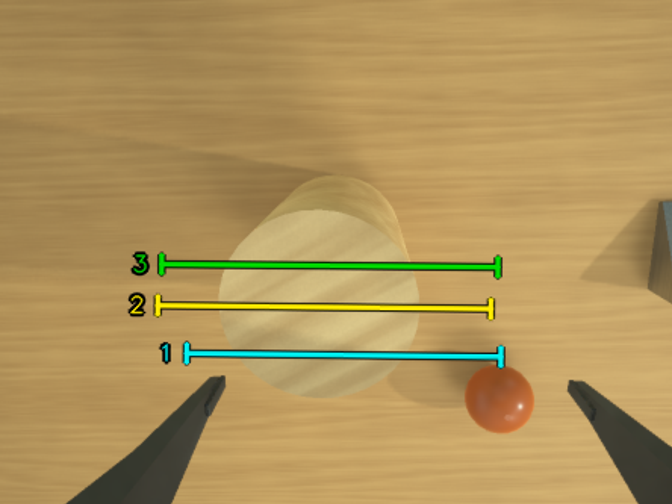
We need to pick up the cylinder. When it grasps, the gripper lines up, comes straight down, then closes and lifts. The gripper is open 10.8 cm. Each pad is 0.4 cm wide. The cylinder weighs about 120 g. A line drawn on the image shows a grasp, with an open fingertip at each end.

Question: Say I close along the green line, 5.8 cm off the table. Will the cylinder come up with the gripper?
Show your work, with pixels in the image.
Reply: Open fingertips: (161, 264) and (497, 267)
Way in: clear.
The fingers overlap it by 2.7 cm from their tips.
Width at the pads: 5.4 cm
Once gripped, the pads press on it about 5° from head-on.
Weight: about 120 g
Center of mass: (329, 266), 0.5 cm horizontally from the middle of where it's gripped
The pads can hold that.
Answer: Yes
